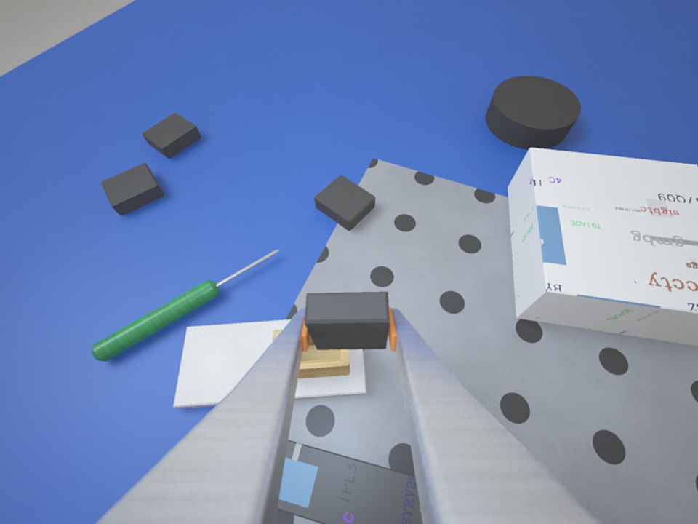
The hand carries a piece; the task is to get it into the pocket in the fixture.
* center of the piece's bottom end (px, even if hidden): (351, 337)
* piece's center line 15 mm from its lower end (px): (349, 322)
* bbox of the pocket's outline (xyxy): [279, 332, 341, 362]
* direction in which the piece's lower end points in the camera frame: [0.05, 0.50, 0.87]
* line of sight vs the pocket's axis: 17°
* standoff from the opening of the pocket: 22.2 mm
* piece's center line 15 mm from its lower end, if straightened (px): (350, 322)
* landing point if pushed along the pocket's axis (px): (352, 353)
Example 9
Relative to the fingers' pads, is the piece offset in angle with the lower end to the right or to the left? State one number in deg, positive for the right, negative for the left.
3
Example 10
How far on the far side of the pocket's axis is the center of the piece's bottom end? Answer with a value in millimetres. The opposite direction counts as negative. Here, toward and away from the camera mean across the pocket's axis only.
-7.1
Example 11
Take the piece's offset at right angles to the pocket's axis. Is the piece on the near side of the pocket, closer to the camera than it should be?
Yes
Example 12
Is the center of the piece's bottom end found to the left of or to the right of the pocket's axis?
right
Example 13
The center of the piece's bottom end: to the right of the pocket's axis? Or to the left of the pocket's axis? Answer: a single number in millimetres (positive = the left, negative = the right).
-16.5
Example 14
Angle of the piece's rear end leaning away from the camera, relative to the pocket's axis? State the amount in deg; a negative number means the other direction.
1
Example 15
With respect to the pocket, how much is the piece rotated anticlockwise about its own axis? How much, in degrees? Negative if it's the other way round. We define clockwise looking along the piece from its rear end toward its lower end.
-4
